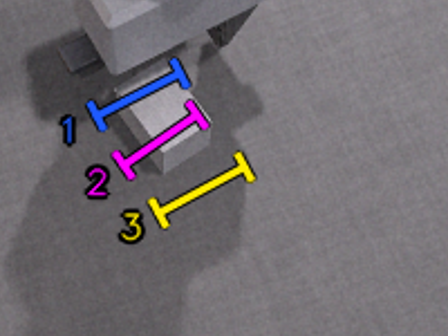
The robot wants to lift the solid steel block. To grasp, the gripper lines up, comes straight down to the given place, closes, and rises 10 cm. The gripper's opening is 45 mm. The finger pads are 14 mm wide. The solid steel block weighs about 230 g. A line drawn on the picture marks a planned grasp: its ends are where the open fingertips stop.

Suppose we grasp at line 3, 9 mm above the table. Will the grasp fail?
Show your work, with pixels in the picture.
Open fingertips: (158, 213) and (244, 167)
Way in: clear.
Between the pads: nothing. They close 11 mm to the side of it.
Answer: Yes
